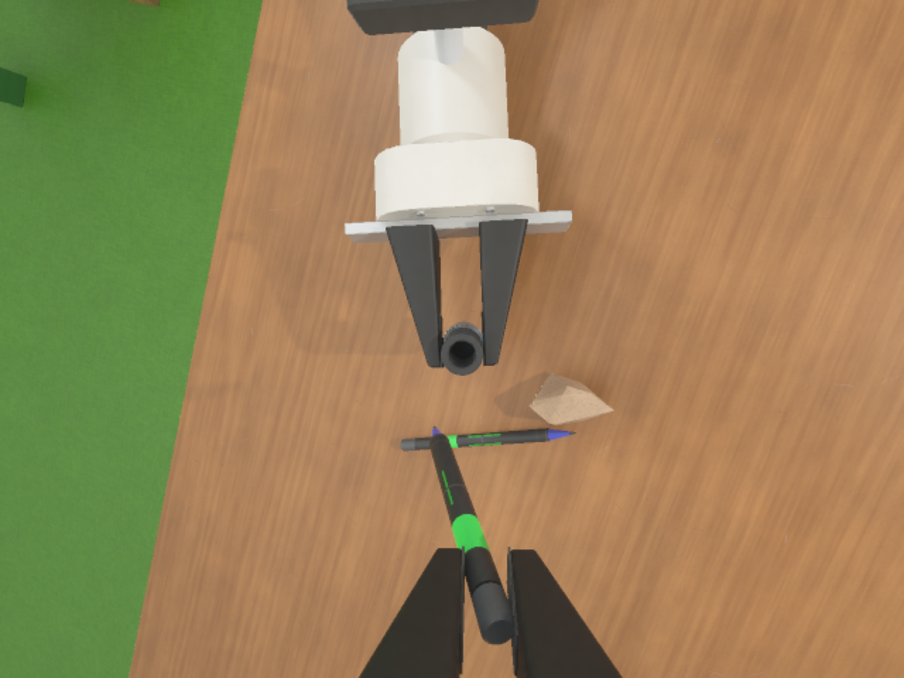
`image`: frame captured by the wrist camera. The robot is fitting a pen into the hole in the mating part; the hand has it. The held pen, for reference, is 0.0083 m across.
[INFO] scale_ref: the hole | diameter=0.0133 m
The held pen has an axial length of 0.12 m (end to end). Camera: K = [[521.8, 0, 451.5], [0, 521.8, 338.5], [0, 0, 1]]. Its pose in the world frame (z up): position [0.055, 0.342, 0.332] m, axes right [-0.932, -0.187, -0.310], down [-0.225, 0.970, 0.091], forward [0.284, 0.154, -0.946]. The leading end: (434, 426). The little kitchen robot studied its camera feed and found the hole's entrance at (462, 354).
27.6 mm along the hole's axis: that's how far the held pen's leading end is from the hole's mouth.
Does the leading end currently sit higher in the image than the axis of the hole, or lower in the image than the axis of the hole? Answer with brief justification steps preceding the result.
Leading end at (434, 426), hole at (462, 354)
Gap along the axis ≈ 27.6 mm
Pushed straight in, it lands at (438, 411)
Its miss has a component of 56.7 px down in the image
Scale that way ≈ 2.0 px/mm
Offset = 56.7 / 2.0 = 28.4 mm
Final answer: lower

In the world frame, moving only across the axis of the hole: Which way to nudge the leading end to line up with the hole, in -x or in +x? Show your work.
Move right ≈ 11.7 mm, along [-0.94, -0.19, -0.27]
Move down in the image ≈ -28.4 mm, along [-0.19, 0.98, -0.02]
x: 11.7 × -0.94 + -28.4 × -0.19 = -5.6 mm
Final answer: -x

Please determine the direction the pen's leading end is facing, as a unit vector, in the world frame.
[0.47, -0.03, -0.88]

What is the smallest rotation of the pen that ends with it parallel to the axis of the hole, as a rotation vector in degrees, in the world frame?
[4, 12, 2]

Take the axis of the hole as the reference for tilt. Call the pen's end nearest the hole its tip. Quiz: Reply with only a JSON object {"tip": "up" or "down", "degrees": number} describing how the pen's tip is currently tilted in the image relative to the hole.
{"tip": "up", "degrees": 6}

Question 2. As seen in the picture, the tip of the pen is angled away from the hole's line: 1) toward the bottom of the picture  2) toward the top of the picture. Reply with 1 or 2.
2
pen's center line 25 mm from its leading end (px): (441, 450)
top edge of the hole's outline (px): (462, 341)
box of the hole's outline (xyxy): [448, 341, 475, 368]
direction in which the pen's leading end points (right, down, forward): [-0.15, -0.22, 0.96]
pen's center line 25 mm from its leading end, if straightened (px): (429, 444)
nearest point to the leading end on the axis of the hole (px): (460, 363)
